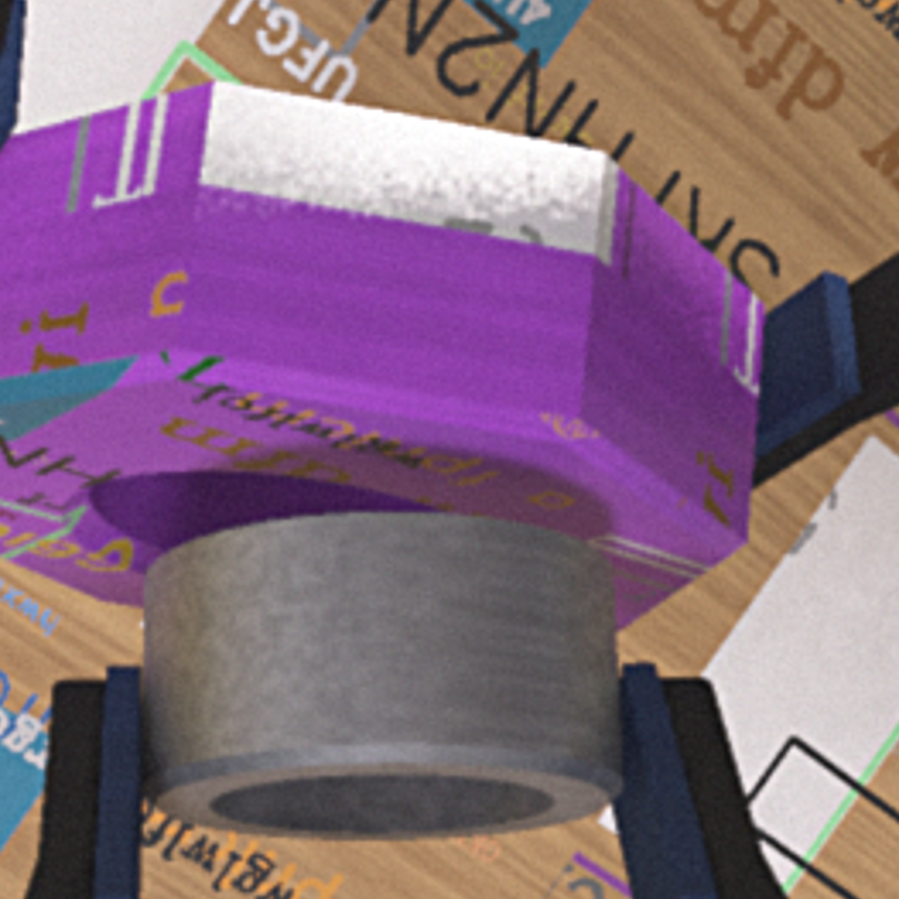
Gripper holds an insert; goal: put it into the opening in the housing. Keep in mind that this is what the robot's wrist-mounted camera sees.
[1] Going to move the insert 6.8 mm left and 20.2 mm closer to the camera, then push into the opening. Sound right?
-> Not yet. That move goes the wrong way. Tilt the insert's tail end 7 deg left, pivoting on its leading end. Move the insert 6.8 mm left and 20.2 mm farther from the camera. Then push it straight in.
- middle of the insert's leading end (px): [376, 583]
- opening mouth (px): [288, 548]
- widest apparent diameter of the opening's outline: 412 px
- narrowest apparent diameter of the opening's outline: 115 px
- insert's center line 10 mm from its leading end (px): [379, 724]
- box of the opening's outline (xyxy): [86, 479, 494, 605]
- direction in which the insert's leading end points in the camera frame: [0.00, -0.96, 0.27]
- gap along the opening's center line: 7.7 mm
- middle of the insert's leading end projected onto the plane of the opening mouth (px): [388, 479]
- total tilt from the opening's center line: 8 deg
